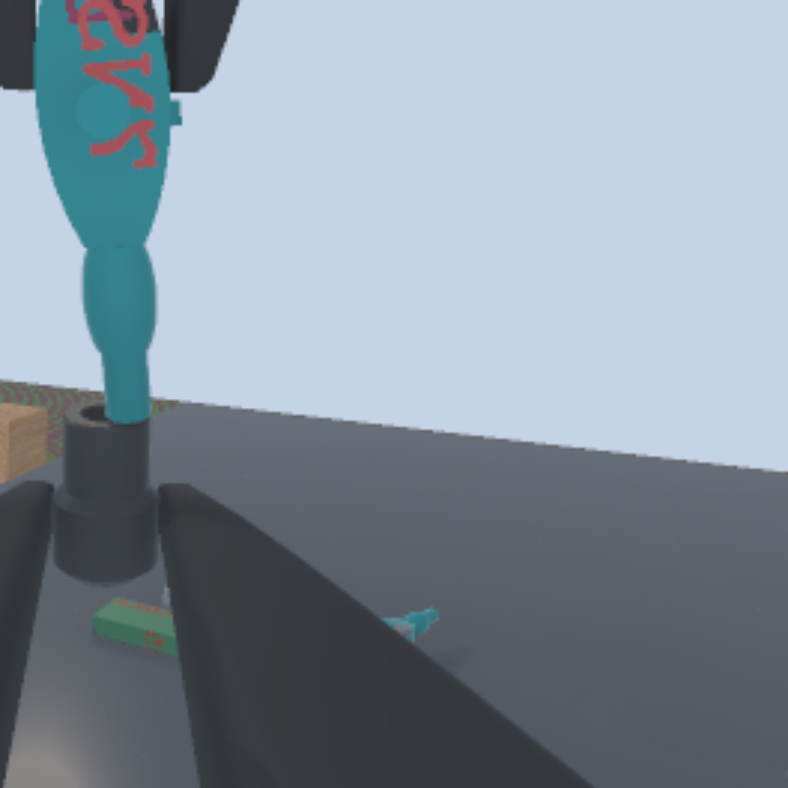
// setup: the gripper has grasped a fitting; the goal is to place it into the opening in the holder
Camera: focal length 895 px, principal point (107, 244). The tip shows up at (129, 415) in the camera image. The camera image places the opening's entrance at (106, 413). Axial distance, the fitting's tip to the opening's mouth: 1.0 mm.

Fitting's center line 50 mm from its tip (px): (100, 59)
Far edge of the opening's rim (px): (107, 404)
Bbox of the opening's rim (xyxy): [81, 404, 131, 421]
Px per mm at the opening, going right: 6.8
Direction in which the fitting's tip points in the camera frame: [0.08, 0.98, 0.17]
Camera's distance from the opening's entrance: 13.4 cm
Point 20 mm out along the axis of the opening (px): (108, 279)
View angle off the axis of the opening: 71°
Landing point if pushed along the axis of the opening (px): (129, 421)
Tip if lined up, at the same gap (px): (106, 406)

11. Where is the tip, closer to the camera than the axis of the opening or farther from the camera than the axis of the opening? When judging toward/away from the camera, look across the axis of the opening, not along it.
Closer

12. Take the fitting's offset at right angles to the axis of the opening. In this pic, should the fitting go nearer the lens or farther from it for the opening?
Farther

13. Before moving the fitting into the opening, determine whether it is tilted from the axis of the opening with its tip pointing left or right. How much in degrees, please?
Right, 5°

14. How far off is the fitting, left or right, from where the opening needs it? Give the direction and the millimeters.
3 mm right

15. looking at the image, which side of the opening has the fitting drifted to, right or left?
right

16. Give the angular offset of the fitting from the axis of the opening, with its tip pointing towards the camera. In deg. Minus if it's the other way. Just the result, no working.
-1
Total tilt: 6°
